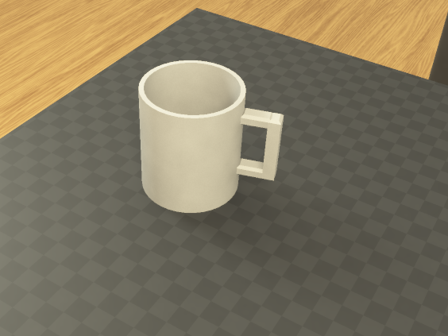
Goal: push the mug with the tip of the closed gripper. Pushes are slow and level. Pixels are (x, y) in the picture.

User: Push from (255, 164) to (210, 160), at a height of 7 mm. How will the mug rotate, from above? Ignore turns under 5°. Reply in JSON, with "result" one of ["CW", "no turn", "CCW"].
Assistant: {"result": "CCW"}
